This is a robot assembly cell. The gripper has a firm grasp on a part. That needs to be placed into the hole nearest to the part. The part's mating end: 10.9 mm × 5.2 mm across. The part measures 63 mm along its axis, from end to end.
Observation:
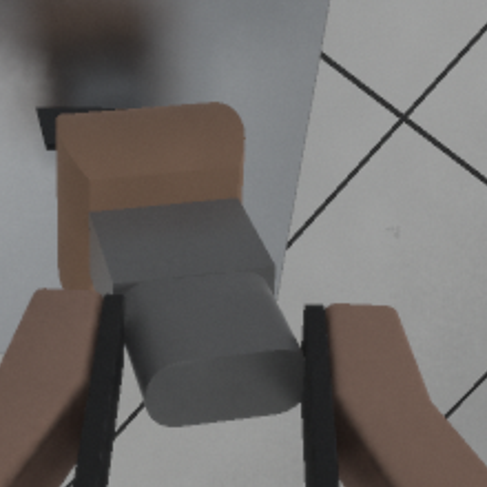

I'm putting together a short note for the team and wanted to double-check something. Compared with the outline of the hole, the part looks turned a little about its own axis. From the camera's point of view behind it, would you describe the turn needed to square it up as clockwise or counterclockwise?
Clockwise
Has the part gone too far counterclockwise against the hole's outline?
Yes
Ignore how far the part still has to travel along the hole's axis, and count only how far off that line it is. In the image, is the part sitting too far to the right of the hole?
Yes
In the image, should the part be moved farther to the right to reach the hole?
No
